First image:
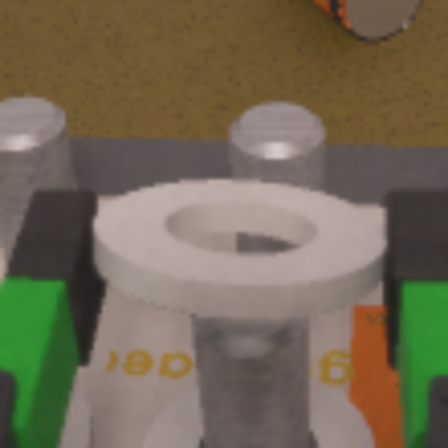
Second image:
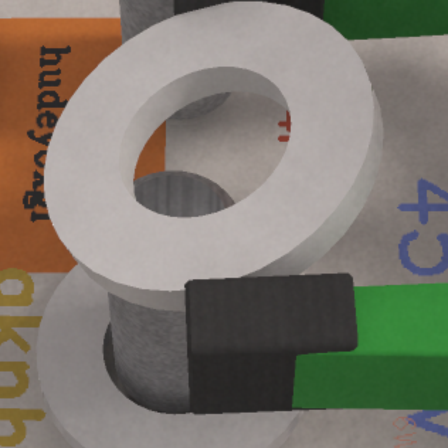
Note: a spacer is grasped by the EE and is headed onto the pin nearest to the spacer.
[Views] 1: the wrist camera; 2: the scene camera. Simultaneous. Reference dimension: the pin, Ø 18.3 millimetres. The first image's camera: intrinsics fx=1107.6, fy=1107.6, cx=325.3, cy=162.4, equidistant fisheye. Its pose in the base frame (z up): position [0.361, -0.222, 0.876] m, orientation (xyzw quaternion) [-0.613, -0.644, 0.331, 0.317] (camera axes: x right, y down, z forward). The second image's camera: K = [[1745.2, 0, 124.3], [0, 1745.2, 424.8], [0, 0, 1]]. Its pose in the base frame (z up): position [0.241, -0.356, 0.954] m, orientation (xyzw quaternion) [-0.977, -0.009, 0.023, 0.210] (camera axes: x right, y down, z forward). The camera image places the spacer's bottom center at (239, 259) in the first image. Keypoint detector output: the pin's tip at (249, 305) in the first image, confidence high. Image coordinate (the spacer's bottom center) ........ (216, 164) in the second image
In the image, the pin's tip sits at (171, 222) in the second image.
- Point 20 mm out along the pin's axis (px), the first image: (243, 202)
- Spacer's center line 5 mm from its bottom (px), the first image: (241, 226)
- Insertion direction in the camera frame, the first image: [0.00, 0.81, 0.58]
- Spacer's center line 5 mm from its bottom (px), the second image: (203, 140)
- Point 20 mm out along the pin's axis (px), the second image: (169, 135)
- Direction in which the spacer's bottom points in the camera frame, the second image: [0.36, 0.44, 0.82]
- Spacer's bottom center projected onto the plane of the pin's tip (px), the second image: (215, 224)
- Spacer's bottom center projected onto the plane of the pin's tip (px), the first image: (243, 330)
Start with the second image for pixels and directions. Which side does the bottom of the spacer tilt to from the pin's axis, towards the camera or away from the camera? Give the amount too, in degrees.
Towards, 4 degrees
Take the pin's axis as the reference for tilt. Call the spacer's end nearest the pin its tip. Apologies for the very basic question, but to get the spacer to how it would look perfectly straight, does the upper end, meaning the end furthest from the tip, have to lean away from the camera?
No
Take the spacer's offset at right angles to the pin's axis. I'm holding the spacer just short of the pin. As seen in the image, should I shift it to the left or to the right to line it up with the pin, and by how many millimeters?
To the left, 5.7 mm
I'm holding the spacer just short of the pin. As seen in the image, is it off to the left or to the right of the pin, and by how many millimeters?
To the right, 5.7 mm
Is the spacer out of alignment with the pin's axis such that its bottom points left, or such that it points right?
Right
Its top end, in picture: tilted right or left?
left
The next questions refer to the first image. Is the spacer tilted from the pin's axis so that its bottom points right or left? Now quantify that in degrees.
Left, 6 degrees
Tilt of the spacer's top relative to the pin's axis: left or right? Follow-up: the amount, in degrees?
Right, 6 degrees
